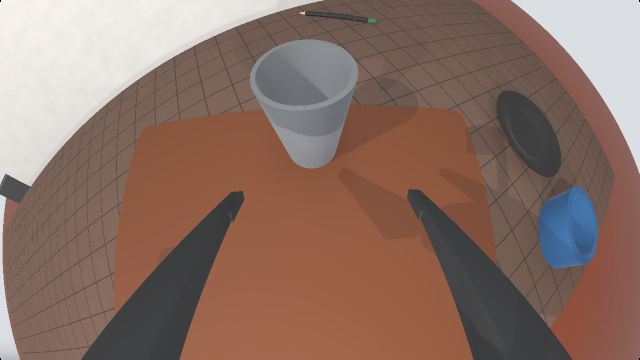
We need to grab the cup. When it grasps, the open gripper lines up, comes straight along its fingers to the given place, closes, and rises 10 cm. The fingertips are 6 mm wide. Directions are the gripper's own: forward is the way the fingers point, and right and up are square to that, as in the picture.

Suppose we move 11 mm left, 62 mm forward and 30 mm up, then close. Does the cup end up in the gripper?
Yes

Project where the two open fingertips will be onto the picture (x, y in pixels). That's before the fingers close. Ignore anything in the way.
(249, 118) and (371, 115)

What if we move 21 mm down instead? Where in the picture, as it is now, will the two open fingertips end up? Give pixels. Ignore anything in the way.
(250, 223) and (401, 222)

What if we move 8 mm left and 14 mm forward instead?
(238, 182) and (388, 181)

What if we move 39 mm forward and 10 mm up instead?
(258, 152) and (392, 151)
